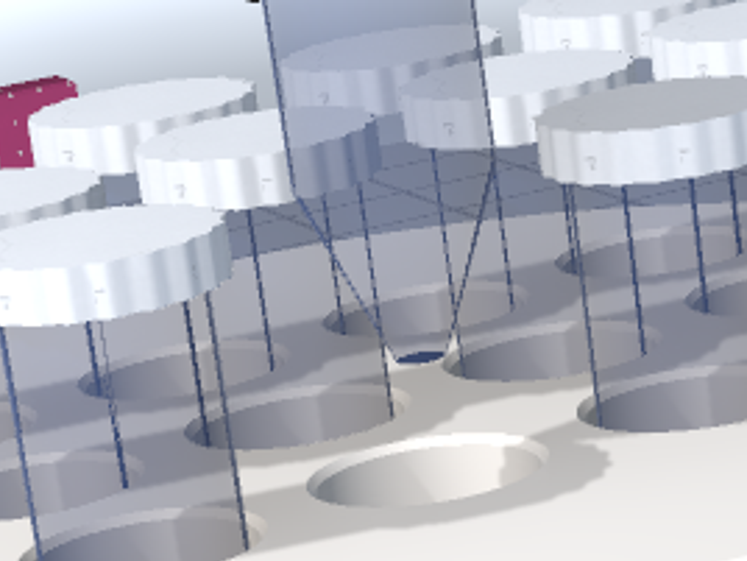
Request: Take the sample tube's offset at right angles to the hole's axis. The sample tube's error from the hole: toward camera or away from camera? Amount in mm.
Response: Away from camera, 3.2 mm.

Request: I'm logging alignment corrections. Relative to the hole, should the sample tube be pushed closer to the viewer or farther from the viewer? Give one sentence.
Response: It should be pushed closer to the viewer.

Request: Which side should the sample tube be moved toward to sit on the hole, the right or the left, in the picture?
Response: left
